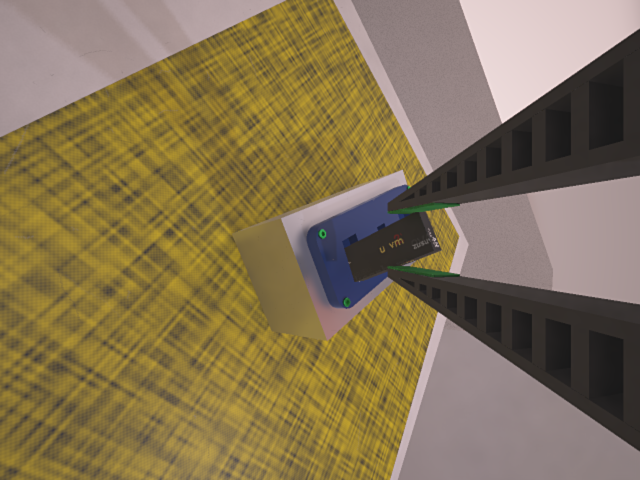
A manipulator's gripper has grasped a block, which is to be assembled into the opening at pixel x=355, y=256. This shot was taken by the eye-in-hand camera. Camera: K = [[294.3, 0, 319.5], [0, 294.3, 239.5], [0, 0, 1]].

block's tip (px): (353, 264)
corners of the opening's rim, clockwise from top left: (341, 241), (355, 233), (368, 270), (355, 280)
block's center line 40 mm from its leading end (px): (414, 237)
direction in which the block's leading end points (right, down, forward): [-0.66, 0.38, 0.65]
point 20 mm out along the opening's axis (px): (381, 253)
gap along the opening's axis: 12.9 mm
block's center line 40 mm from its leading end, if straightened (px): (417, 258)
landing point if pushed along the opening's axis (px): (337, 266)
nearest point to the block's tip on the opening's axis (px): (371, 254)
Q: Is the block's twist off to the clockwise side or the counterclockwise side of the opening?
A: clockwise
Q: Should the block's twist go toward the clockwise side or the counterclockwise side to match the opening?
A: counterclockwise
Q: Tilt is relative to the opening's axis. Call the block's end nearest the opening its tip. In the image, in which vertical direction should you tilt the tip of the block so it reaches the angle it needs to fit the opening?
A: Up
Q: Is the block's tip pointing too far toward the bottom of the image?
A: Yes
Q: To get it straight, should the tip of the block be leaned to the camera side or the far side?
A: Lean it 3° to the far side.
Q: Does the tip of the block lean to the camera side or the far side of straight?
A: It leans to the camera side, by 3°.
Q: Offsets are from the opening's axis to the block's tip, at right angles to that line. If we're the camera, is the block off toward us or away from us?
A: toward us
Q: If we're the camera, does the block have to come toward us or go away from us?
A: away from us
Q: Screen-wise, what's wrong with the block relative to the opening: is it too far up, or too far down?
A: It's too far down on the screen.
